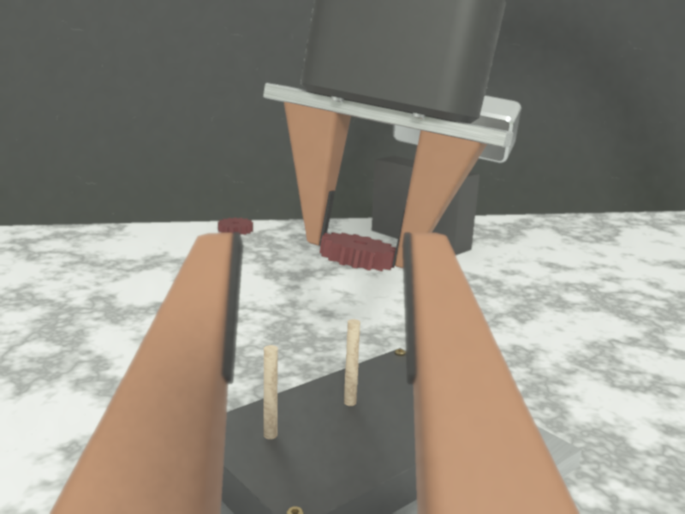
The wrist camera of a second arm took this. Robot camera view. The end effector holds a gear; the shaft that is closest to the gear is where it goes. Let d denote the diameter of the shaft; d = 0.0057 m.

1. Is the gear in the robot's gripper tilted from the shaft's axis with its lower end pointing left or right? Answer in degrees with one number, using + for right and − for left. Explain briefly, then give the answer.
Lower end at (356, 259)
10 mm back along its center line: (361, 237)
If it were straight, that would be at (357, 237)
The difference has a component of 3.4 px right
At about 2.36 px/mm, that's 3.4 / 2.36 = 1.4 mm
Its back end leans asin(1.4 / 10) = 8° that way, so its lower end points left
Answer: -8
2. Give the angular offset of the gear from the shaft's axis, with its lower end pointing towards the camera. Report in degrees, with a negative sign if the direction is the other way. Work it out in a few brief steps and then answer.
Lower end at (356, 259)
10 mm back along its center line: (361, 237)
If it were straight, that would be at (357, 237)
The difference has a component of 0.8 px away from the camera
At about 0.72 px/mm, that's 0.8 / 0.72 = 1.1 mm
Its back end leans asin(1.1 / 10) = 6° that way, so its lower end points towards the camera
Answer: +6
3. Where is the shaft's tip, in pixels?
(353, 321)
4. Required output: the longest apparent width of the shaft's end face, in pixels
13 px
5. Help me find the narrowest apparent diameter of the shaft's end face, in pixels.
5 px
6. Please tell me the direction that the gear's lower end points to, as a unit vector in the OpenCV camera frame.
[-0.19, 0.96, 0.23]
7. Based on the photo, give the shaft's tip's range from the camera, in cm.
31.3 cm
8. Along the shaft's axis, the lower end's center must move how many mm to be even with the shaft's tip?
28.7 mm
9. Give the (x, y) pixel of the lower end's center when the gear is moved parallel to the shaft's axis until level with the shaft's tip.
(354, 320)
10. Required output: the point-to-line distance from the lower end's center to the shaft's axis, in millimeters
1.3 mm
